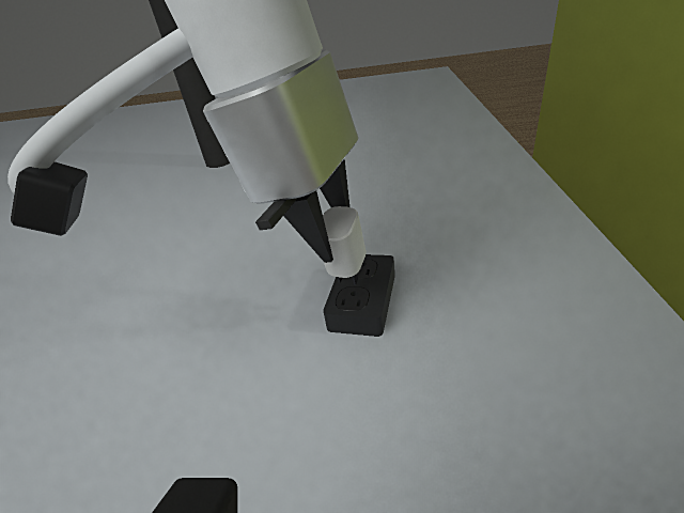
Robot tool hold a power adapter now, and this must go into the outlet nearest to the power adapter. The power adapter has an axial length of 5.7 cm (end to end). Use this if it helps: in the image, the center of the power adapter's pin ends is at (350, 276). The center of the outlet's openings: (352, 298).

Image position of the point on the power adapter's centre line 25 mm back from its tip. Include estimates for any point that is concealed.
(344, 254)

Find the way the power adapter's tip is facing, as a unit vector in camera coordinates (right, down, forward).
[0.19, 0.69, 0.70]

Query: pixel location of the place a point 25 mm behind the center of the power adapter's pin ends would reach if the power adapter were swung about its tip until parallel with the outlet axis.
(346, 250)

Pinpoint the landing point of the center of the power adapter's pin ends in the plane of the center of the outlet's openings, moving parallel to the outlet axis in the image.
(353, 298)

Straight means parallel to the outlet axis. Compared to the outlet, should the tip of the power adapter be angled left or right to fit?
Left.

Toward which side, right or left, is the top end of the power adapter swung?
left

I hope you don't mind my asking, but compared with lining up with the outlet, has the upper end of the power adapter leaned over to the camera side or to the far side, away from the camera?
Camera side

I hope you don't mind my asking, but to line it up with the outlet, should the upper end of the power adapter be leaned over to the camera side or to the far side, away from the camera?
Far side

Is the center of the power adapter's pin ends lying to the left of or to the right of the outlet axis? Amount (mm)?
1 mm right

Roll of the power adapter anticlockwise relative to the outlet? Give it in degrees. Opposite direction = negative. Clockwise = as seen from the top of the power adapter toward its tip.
-7

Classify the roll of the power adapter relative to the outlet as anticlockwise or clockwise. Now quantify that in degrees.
7° clockwise

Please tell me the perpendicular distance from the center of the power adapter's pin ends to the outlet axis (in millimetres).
1
